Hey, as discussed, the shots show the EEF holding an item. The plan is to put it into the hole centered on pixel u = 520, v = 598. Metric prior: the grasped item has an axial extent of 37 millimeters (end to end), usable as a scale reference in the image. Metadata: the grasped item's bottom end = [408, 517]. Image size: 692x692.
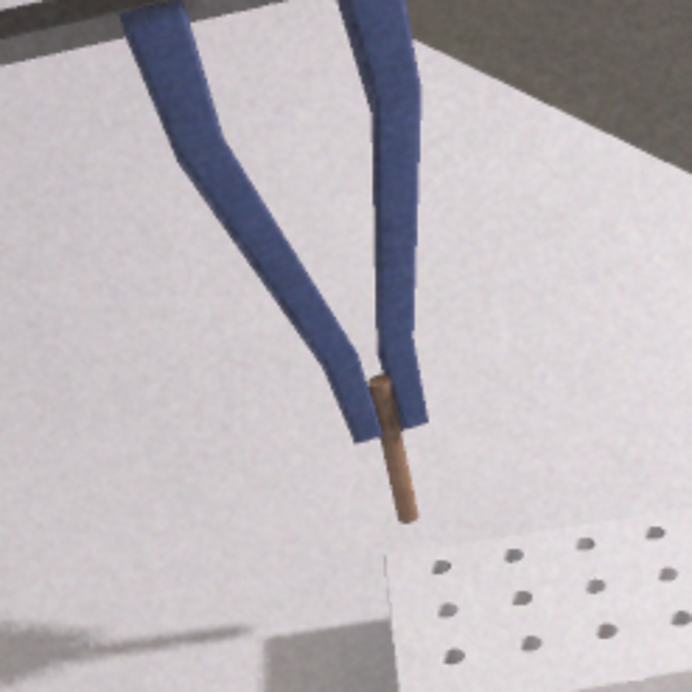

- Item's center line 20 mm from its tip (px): [392, 443]
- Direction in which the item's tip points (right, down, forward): [0.07, 0.85, 0.52]
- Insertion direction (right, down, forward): [0.02, 0.87, 0.50]
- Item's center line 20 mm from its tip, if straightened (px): [397, 442]
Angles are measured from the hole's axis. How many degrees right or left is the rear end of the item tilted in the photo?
3° left.
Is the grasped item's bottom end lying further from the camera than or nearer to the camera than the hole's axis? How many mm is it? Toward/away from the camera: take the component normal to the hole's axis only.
27.0 mm further
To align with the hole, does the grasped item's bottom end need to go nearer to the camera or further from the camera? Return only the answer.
Nearer
